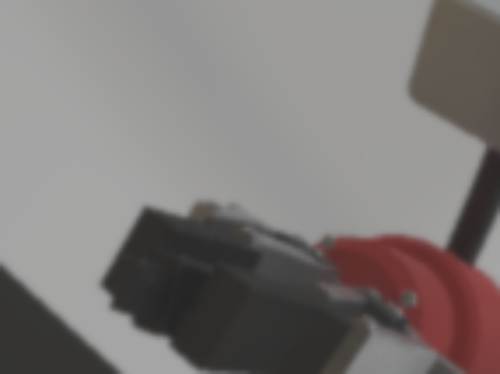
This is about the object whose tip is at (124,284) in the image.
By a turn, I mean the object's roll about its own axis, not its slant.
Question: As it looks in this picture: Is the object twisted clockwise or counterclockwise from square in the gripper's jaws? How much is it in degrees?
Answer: 17.2° counterclockwise
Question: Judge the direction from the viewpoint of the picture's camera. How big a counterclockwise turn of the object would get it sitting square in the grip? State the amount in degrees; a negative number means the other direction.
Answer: -17.2
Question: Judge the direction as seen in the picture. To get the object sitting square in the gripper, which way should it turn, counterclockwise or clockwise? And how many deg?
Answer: 17.2° clockwise
